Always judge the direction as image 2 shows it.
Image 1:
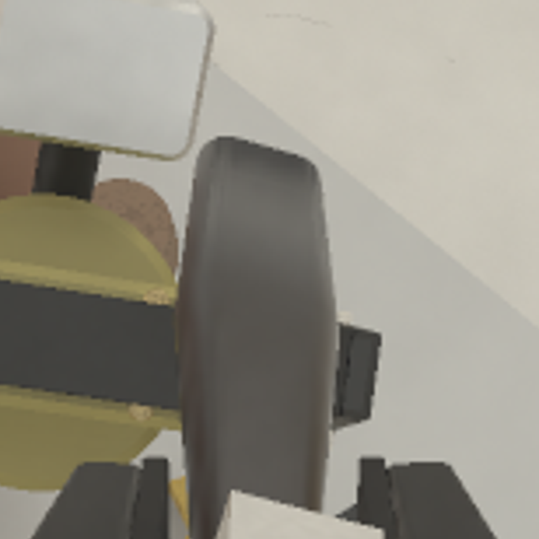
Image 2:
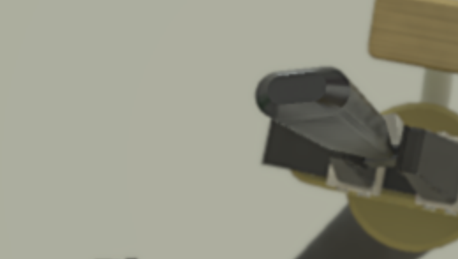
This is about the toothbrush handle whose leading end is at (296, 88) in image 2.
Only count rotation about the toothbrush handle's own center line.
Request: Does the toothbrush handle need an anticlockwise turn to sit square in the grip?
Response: No

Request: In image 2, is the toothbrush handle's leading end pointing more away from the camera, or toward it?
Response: Toward
